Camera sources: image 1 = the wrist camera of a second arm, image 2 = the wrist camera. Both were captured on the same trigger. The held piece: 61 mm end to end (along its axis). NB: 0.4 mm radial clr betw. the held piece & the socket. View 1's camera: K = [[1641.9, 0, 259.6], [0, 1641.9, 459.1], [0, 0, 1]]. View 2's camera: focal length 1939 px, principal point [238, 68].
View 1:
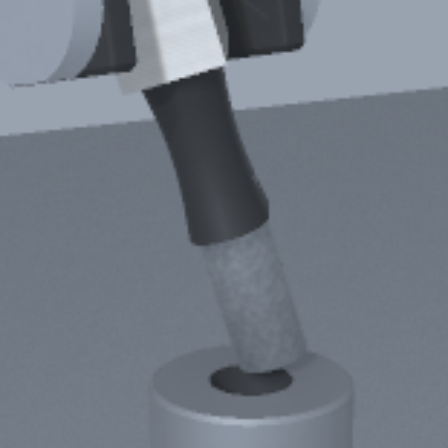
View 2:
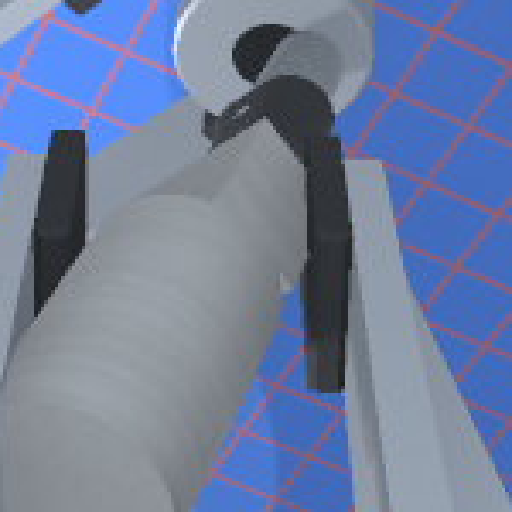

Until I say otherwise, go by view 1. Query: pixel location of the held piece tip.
[273, 356]

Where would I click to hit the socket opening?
[251, 379]

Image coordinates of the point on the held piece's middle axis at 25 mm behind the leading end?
[178, 59]

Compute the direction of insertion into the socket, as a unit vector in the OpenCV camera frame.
[0.00, 0.91, 0.42]

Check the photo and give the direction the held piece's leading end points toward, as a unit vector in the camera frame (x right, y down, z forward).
[0.29, 0.86, 0.42]

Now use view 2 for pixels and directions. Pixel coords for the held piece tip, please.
[309, 62]

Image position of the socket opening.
[272, 56]

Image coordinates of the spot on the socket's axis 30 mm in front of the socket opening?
[251, 312]

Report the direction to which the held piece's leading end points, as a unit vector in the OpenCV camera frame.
[0.26, -0.40, 0.88]

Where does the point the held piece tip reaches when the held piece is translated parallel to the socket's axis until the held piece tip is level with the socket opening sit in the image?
[309, 55]

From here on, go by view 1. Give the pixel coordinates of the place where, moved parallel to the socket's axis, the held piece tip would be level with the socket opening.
[273, 367]

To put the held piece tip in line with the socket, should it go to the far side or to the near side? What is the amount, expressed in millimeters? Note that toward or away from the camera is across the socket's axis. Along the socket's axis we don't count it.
near side, 2.5 mm

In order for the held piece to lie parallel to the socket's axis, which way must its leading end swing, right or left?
left

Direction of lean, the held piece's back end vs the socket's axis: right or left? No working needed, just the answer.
left

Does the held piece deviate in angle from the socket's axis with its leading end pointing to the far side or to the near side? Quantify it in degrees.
far side, 1°

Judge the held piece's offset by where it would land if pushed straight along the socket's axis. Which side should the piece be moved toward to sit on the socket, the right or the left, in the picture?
left

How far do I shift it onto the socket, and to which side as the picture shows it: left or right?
1.8 mm to the left

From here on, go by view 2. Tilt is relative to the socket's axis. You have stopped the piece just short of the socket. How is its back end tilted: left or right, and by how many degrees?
Left, 12°

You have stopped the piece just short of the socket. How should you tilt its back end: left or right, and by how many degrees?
Right, 12°
